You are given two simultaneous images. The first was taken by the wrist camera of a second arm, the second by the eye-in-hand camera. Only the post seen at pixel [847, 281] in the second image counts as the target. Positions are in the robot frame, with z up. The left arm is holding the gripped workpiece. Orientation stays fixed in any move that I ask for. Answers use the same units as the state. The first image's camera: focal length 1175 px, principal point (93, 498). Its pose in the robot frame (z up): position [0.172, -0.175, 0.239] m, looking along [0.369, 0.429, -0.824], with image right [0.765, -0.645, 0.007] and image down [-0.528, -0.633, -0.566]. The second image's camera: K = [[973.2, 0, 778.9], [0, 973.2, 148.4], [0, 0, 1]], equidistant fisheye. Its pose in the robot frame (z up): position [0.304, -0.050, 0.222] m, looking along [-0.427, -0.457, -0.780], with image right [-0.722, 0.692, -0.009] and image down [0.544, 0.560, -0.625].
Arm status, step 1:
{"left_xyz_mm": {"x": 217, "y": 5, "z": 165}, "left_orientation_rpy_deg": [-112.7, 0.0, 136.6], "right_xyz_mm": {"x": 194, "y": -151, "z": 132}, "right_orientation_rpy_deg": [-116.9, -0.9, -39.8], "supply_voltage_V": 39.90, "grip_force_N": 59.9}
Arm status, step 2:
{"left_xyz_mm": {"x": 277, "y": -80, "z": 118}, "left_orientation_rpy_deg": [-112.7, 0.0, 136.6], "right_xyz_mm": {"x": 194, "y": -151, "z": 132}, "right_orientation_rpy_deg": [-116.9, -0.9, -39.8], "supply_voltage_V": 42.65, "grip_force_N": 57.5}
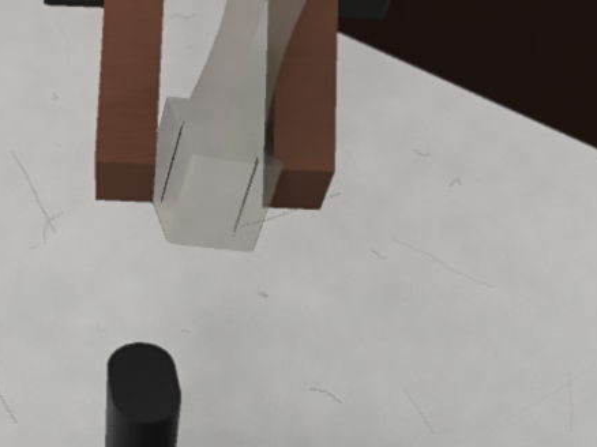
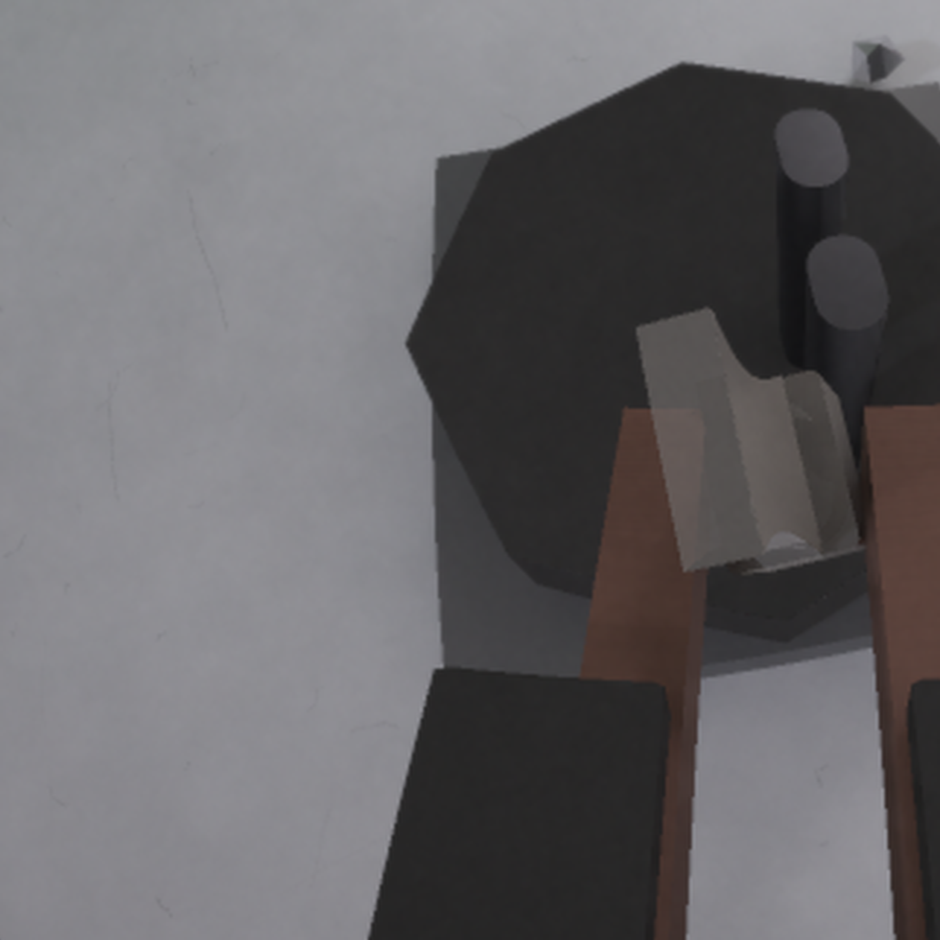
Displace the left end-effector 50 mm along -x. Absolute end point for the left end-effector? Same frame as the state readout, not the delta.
{"x": 227, "y": -80, "z": 118}

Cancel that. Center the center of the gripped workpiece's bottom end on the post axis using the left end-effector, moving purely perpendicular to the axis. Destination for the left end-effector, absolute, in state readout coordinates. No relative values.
{"x": 250, "y": -97, "z": 118}
